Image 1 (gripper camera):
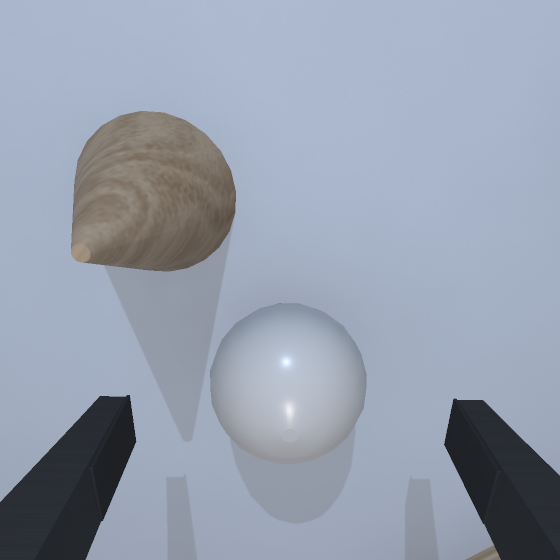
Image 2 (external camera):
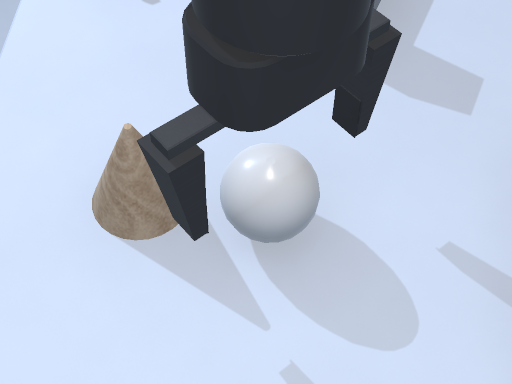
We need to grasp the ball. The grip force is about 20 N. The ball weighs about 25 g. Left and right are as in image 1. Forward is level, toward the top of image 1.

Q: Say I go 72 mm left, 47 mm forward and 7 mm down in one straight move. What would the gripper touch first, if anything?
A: The ball
